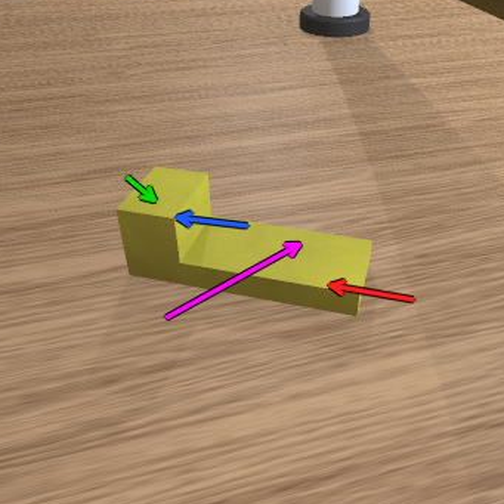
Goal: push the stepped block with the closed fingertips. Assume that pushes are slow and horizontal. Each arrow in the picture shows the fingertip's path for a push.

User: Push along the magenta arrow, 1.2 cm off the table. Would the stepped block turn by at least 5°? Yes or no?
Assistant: Yes
